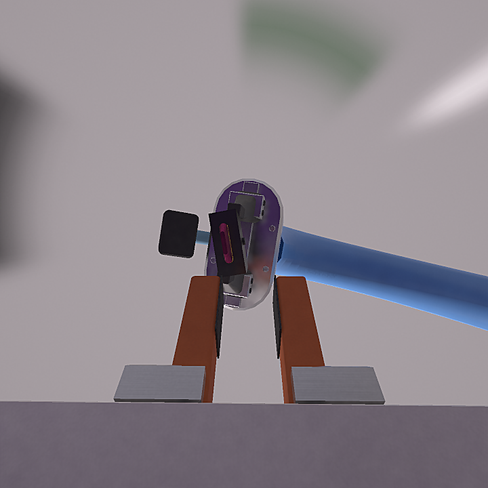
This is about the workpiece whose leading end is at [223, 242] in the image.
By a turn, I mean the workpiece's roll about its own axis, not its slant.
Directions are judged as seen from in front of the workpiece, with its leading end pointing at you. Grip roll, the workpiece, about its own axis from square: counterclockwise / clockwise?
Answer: counterclockwise
